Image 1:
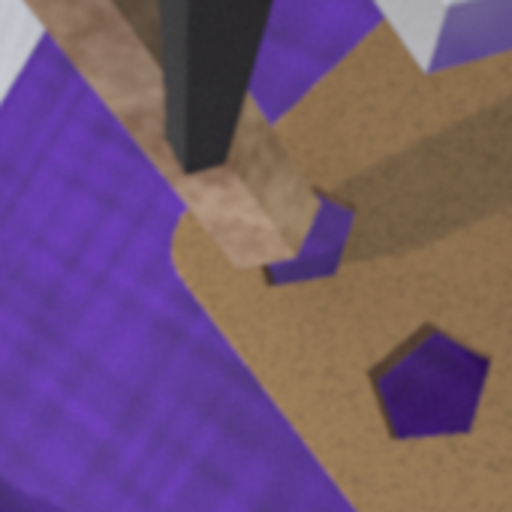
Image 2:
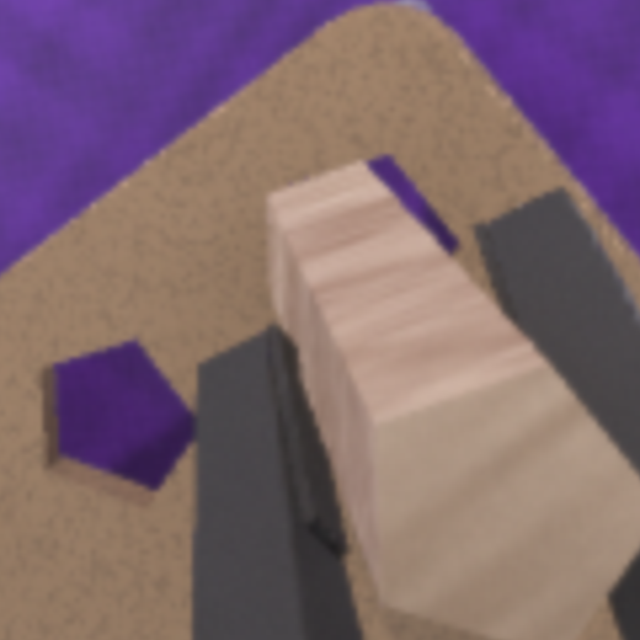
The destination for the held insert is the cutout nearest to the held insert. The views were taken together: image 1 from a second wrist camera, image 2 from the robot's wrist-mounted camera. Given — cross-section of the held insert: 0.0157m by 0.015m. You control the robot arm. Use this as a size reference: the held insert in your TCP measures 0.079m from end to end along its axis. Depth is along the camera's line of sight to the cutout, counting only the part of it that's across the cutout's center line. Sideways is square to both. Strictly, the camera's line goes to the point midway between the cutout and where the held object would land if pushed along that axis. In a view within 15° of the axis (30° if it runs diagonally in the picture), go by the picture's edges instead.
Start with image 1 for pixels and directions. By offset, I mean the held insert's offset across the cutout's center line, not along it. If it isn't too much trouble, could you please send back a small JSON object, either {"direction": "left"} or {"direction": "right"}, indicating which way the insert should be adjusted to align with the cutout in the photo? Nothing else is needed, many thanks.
{"direction": "right"}

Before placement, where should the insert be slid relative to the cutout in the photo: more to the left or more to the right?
It should be slid more to the right.

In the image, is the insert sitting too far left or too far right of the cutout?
Left

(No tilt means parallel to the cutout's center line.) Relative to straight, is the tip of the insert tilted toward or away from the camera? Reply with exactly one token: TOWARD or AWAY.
TOWARD
